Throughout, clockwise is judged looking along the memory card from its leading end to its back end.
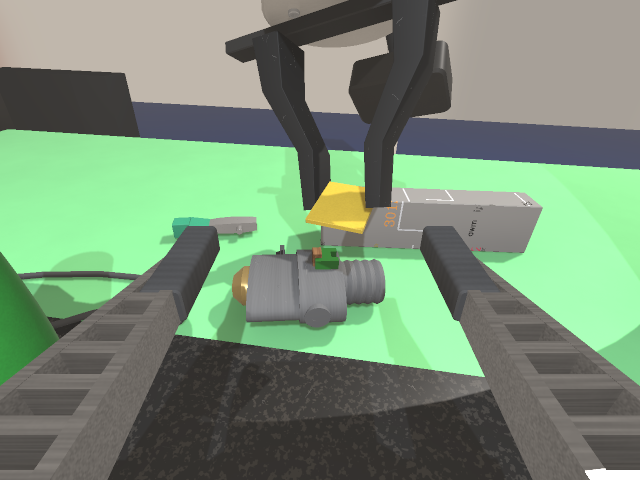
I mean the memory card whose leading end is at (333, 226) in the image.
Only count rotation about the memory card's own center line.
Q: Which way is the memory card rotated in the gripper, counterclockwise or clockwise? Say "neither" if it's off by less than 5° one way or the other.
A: clockwise
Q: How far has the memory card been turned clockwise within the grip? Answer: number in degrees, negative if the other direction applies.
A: +16
